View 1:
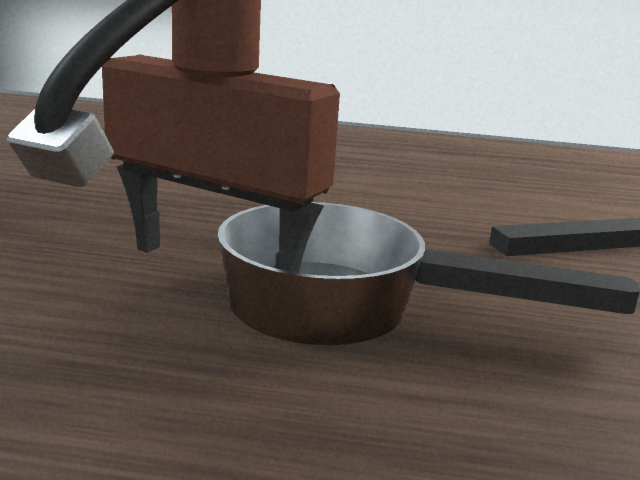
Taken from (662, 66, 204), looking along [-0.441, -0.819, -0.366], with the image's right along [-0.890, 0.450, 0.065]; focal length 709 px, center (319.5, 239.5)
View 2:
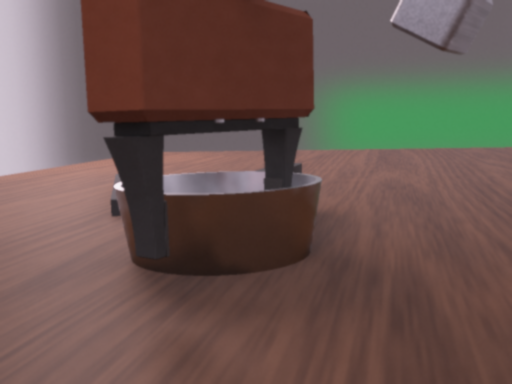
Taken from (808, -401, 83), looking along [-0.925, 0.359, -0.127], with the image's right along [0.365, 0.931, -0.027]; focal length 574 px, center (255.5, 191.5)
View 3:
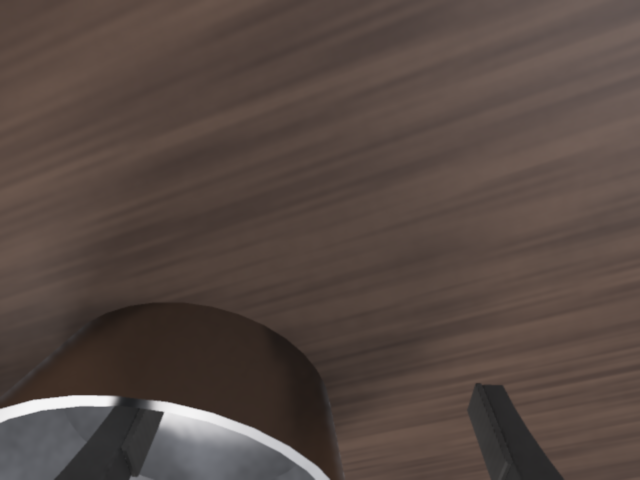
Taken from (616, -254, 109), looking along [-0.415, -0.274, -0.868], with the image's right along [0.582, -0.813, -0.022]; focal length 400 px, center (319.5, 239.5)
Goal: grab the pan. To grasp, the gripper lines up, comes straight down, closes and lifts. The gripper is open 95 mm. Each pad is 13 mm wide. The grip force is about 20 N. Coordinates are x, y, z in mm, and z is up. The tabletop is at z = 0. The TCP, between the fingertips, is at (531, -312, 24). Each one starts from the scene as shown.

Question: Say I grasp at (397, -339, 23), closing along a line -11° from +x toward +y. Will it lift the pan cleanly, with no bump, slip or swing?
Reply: No

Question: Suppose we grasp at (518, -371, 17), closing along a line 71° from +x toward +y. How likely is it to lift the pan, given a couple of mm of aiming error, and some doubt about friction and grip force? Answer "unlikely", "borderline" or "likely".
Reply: unlikely

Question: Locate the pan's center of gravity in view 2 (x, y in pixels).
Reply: (226, 222)
